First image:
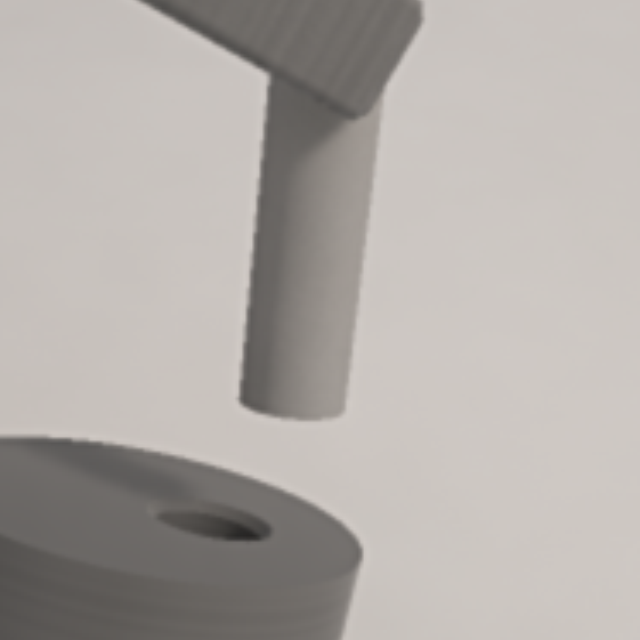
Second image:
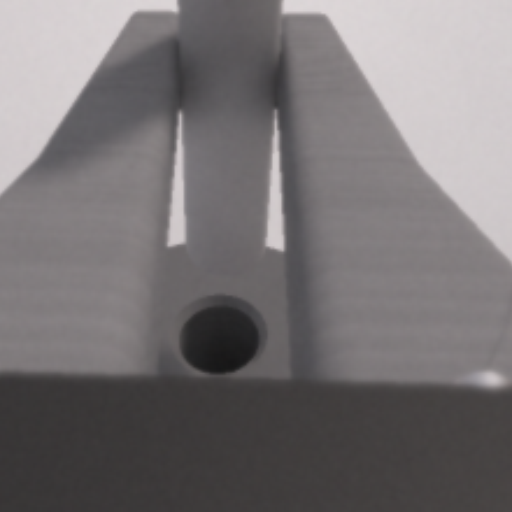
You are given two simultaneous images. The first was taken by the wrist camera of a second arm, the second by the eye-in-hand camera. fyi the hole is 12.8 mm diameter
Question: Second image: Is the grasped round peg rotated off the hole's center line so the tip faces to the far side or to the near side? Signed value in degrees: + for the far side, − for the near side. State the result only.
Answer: +7
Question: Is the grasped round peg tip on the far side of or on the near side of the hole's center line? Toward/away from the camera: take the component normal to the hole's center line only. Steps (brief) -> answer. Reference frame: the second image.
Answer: The second image: tip at [225, 240], hole at [218, 335]
The first image: tip at [291, 404], hole at [209, 518]
Let g be the gap along the axis, d the offset away from the second image's camera, and s the offset to the right in the second image
s ≈ 2.7 mm
In the second image it looks 13.8 mm out along the axis: 0.55 g + 0.83 d - 0.01 s = 13.8
In the first image it looks 14.8 mm out along the axis: 0.96 g + 0.05 d - 0.27 s = 14.8
Solving: g = 15.9 mm, d = 6.2 mm
=> Far side
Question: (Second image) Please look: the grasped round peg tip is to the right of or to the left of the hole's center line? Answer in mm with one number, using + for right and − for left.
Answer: +2.7
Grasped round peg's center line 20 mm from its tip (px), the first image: [310, 228]
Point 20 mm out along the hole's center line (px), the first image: [245, 355]
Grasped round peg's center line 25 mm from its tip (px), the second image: [227, 146]
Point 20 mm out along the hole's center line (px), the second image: [209, 258]
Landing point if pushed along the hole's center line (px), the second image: [231, 301]
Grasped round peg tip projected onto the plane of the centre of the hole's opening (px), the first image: [262, 533]
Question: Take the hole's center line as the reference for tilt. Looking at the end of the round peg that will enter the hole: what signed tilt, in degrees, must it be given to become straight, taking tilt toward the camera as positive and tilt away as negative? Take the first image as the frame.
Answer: 5°
